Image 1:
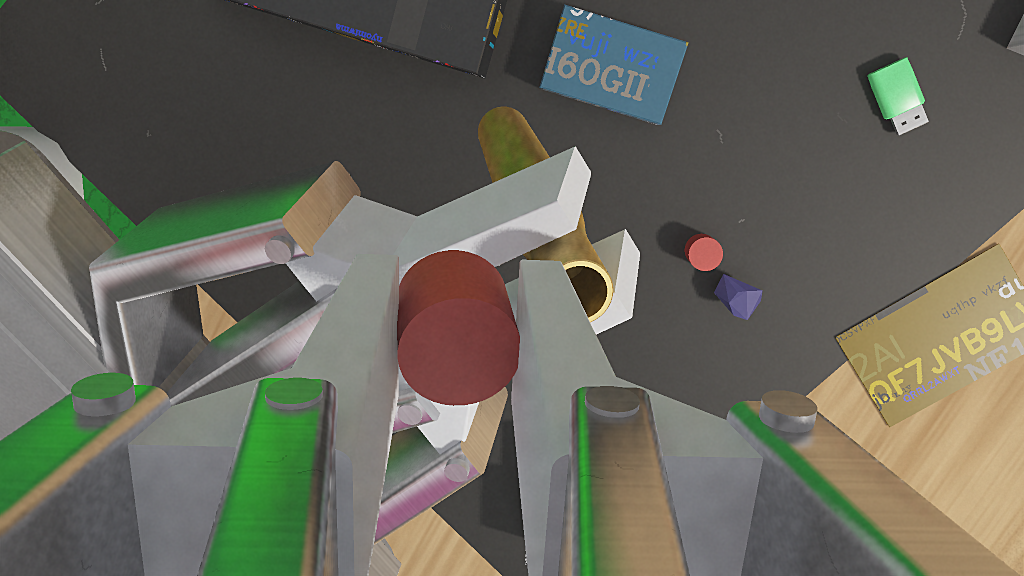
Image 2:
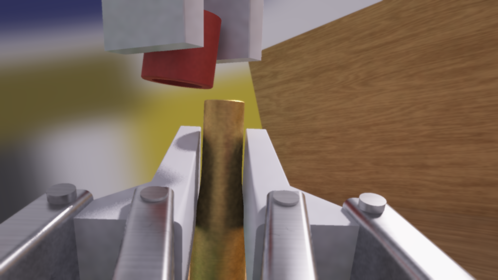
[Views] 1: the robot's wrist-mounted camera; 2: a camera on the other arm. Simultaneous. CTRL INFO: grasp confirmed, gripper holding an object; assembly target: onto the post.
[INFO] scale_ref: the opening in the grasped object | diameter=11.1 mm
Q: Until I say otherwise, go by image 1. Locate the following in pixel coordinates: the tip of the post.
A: [578, 293]
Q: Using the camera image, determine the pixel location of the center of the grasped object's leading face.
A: [451, 299]
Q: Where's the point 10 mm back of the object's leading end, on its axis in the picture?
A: [457, 333]
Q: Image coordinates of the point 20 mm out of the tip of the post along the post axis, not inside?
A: [606, 352]
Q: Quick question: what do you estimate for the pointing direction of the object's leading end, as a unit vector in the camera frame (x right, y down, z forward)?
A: [-0.14, -0.44, 0.89]
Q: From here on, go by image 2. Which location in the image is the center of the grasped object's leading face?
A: [177, 83]
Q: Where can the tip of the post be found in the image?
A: [224, 101]
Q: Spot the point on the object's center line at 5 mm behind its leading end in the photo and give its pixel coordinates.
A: [180, 61]
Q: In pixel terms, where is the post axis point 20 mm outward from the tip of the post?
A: [227, 24]
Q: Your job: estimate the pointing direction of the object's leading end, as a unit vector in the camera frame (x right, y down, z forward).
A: [-0.13, 0.99, 0.03]
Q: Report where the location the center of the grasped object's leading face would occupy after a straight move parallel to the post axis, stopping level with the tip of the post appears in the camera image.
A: [176, 93]
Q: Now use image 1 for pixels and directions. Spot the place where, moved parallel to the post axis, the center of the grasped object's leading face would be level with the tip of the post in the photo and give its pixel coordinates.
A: [451, 293]
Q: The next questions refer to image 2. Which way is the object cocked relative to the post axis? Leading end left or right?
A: Left
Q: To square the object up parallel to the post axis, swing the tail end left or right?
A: Left
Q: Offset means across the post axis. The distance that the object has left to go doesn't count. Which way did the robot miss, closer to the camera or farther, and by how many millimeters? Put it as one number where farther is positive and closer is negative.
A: -15 mm
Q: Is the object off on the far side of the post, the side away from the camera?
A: No
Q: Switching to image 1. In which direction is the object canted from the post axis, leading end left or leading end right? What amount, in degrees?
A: 1° left
